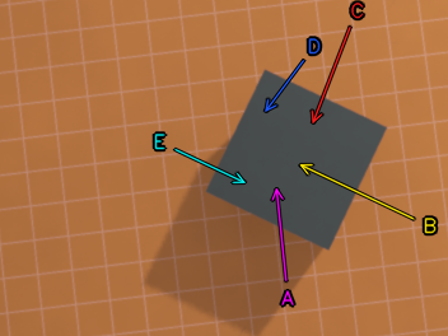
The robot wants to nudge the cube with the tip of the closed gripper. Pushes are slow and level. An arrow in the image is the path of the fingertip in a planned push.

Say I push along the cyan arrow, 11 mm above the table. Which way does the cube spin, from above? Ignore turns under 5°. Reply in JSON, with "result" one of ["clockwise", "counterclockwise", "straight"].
{"result": "counterclockwise"}

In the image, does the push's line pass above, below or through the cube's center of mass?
Below it

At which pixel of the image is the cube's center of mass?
(299, 164)

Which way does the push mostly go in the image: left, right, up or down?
right
